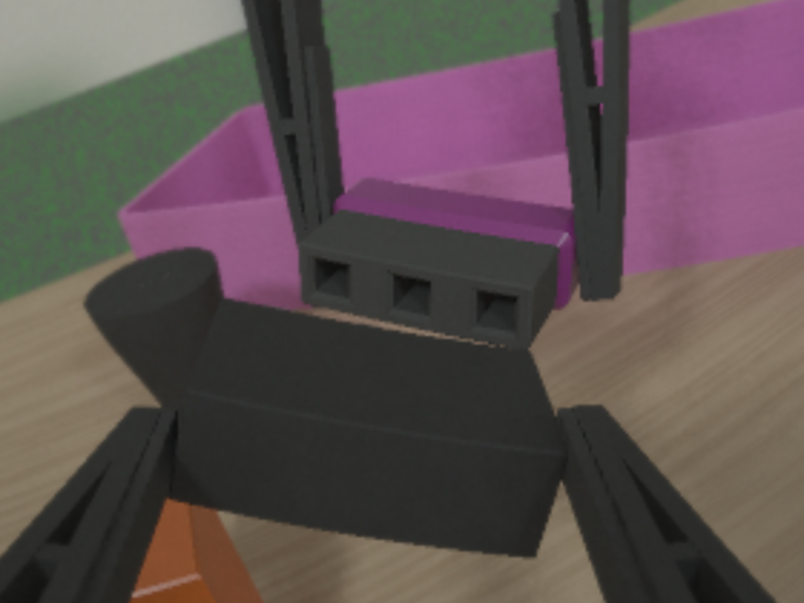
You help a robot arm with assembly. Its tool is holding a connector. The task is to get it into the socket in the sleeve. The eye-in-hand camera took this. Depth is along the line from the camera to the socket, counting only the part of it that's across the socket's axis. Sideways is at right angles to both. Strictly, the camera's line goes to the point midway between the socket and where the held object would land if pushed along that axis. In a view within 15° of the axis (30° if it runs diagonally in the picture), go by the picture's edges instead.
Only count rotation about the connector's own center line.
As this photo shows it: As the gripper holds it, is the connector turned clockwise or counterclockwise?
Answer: clockwise
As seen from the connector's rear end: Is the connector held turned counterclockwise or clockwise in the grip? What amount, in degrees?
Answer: clockwise, 11.5°
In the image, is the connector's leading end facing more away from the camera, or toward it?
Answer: away
